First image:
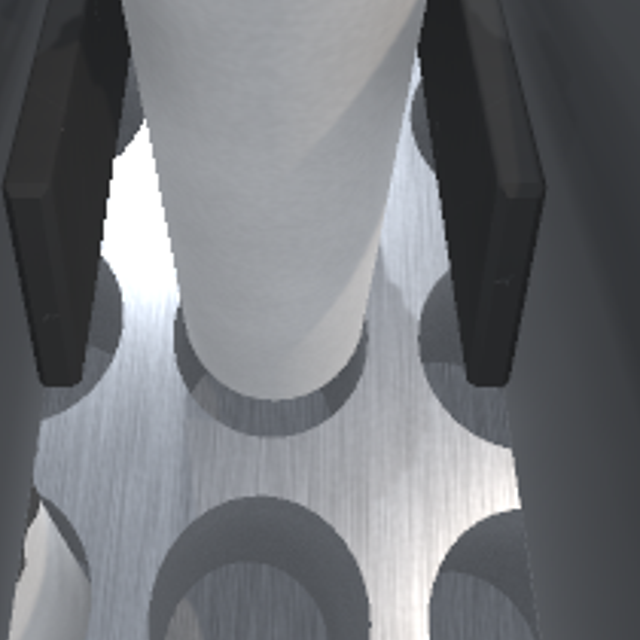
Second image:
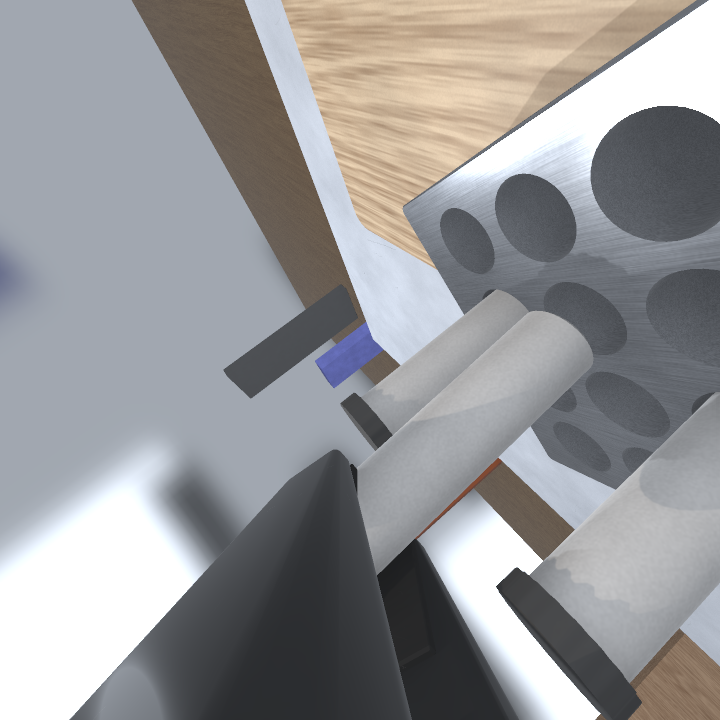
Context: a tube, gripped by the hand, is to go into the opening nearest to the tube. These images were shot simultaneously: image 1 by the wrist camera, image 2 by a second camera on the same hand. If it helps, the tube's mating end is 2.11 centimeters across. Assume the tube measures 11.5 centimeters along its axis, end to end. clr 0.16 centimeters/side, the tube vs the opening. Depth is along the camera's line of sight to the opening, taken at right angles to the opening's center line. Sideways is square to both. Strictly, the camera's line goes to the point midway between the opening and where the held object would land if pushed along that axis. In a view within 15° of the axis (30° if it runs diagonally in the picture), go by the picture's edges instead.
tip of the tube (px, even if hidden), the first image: [274, 308]
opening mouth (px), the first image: [270, 333]
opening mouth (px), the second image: [581, 319]
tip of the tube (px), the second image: [558, 339]
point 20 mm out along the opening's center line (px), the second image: [529, 364]
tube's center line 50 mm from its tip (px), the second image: [422, 466]
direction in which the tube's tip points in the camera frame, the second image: [0.75, -0.64, 0.15]
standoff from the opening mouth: 9.1 mm
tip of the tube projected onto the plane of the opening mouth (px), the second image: [581, 319]
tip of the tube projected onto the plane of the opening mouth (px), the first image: [270, 331]
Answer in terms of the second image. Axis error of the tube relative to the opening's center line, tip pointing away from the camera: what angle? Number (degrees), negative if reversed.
-1
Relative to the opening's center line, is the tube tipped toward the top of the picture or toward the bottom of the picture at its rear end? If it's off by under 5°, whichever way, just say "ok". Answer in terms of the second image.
ok
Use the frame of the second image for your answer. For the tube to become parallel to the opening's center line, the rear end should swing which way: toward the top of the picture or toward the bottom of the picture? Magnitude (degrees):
up, 2°
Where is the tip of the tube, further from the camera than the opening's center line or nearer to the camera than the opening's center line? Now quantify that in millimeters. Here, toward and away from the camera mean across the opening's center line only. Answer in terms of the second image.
further, 0.1 mm
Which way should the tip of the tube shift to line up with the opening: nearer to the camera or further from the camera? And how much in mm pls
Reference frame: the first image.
nearer, 0.2 mm
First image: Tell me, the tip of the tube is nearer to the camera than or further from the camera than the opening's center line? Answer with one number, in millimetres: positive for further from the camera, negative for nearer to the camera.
0.2
